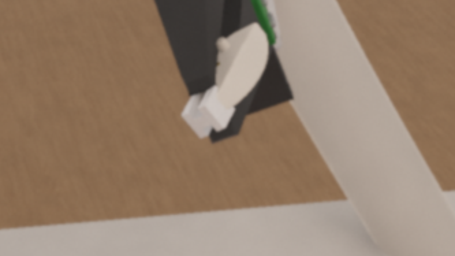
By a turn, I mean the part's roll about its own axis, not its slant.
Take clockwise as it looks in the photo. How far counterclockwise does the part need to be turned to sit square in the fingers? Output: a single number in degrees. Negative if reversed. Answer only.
-17
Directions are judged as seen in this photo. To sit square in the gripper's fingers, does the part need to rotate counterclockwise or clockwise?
Clockwise
